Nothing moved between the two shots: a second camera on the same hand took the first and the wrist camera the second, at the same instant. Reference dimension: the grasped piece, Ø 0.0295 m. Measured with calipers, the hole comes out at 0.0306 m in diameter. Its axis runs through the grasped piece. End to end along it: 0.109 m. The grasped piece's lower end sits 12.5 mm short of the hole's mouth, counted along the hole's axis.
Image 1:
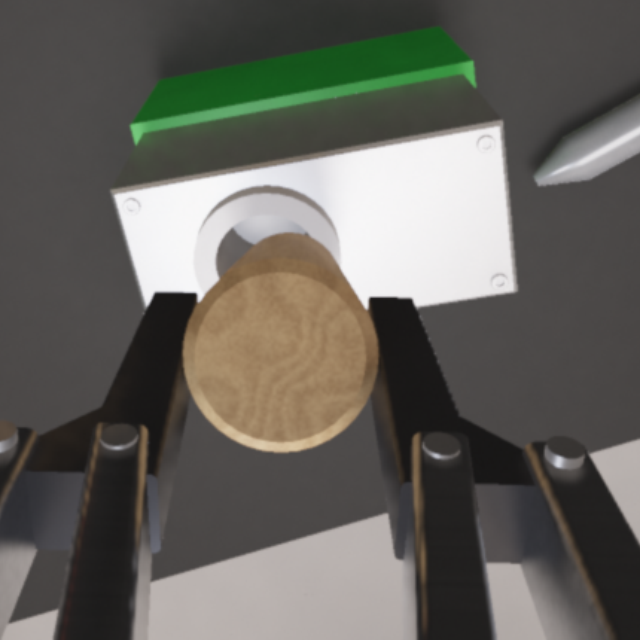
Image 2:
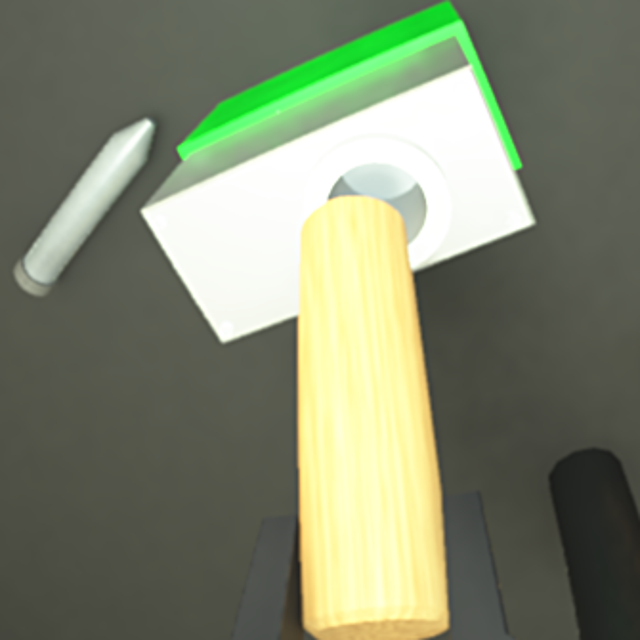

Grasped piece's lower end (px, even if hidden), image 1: (288, 284)
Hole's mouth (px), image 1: (267, 263)
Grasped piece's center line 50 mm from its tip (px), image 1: (286, 307)
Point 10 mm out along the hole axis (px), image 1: (266, 278)
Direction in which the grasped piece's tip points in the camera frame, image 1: [0.04, -0.04, 1.00]
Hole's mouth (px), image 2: (376, 209)
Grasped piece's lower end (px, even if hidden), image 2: (352, 230)
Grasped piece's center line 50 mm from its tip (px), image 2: (362, 383)
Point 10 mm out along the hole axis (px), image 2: (375, 223)
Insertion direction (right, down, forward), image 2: [0.01, -0.38, 0.93]
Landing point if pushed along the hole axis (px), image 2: (355, 212)
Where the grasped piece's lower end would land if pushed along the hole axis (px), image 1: (289, 265)

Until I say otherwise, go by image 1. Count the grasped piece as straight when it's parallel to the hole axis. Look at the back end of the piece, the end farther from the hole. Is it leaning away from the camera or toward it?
Toward it

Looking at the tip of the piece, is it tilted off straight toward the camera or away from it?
Away

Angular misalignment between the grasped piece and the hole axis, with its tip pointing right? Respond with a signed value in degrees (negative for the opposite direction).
1

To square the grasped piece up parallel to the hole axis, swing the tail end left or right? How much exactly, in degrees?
Right, 1°

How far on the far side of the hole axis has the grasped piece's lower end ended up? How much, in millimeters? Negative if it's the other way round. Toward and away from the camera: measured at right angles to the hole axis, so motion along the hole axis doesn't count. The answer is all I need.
0

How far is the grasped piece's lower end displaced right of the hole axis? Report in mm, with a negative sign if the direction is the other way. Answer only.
6

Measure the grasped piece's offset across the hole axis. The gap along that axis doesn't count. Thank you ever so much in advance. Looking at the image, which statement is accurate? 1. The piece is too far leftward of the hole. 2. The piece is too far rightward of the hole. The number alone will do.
2
